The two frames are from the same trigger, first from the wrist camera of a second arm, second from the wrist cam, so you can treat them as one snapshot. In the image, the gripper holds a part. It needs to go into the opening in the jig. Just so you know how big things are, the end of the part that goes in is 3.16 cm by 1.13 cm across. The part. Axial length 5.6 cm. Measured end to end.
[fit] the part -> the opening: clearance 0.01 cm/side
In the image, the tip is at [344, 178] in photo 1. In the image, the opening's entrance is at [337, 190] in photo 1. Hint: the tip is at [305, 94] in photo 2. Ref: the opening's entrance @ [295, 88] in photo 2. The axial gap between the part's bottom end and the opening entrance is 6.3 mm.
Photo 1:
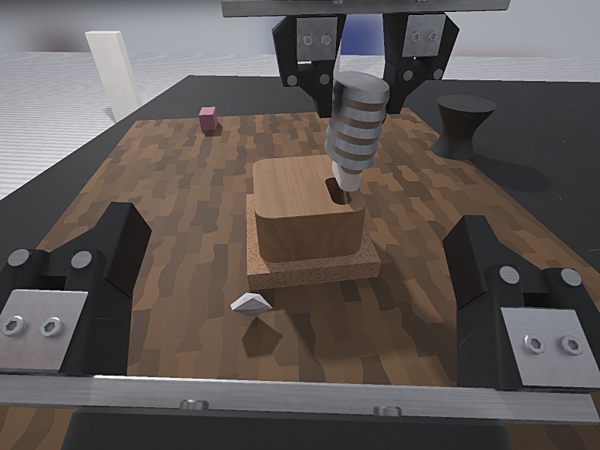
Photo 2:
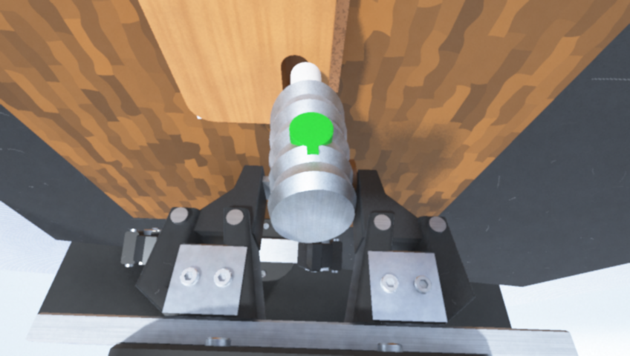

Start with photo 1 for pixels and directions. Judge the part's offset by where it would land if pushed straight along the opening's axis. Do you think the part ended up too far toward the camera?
No
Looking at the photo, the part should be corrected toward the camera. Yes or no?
Yes
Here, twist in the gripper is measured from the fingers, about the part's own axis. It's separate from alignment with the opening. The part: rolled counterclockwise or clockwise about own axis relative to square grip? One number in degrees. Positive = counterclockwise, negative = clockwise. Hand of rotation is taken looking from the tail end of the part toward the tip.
0
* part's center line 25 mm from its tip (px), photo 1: [351, 139]
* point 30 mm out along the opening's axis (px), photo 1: [341, 143]
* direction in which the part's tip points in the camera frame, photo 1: [-0.07, 0.79, 0.61]
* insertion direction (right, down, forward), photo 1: [0.01, 0.79, 0.61]
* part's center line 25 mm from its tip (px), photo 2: [308, 142]
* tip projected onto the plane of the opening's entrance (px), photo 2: [306, 83]
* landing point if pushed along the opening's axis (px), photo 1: [343, 187]
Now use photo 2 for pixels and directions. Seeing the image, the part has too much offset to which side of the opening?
The right
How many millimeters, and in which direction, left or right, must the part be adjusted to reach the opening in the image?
4.1 mm, left
